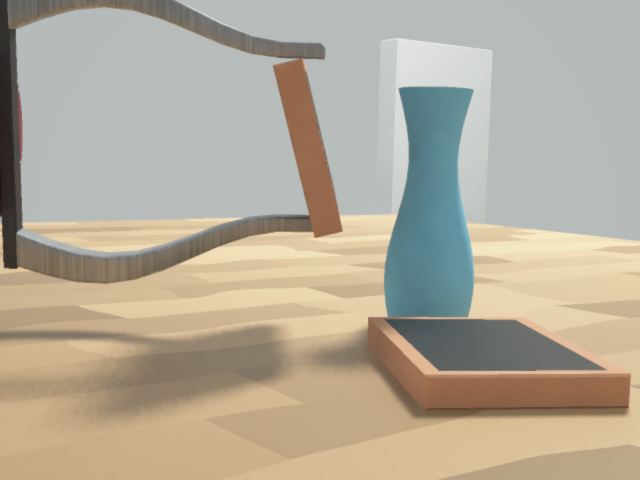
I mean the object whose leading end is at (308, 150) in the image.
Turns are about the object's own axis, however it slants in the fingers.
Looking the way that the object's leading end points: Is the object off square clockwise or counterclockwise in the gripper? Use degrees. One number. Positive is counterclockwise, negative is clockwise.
-15
